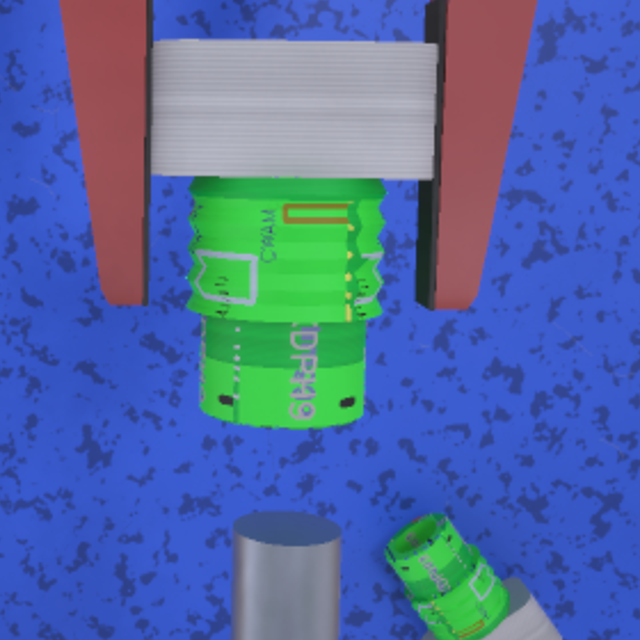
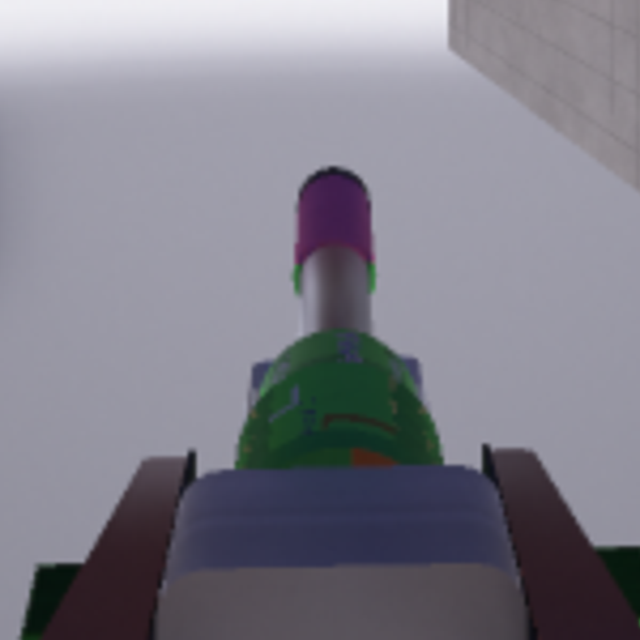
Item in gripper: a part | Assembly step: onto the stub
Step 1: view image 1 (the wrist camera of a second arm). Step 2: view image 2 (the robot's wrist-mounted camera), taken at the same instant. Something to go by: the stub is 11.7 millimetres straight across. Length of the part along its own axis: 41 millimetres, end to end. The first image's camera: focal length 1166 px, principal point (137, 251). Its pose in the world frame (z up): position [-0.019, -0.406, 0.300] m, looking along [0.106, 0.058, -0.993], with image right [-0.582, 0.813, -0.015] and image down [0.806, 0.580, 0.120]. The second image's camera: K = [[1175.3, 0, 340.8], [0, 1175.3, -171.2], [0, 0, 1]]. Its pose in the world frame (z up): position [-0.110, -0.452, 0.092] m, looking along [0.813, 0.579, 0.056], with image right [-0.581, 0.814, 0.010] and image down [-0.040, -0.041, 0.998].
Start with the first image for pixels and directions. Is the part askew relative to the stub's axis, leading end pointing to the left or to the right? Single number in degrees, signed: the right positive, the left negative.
0
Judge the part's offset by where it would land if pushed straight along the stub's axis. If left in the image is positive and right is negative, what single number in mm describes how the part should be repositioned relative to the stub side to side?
-1 mm
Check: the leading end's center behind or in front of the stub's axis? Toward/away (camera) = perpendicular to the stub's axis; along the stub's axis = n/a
Behind
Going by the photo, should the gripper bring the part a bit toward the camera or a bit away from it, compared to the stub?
A bit toward the camera, 10 mm.
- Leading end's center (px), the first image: (280, 410)
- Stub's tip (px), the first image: (286, 527)
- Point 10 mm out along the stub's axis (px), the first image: (289, 436)
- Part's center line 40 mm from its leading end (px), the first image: (289, 60)
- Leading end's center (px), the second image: (338, 406)
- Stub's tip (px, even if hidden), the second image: (336, 444)
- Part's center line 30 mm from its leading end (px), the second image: (340, 573)
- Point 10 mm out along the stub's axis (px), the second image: (337, 491)
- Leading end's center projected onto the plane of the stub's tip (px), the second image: (337, 363)
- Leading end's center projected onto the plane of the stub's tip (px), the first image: (278, 497)
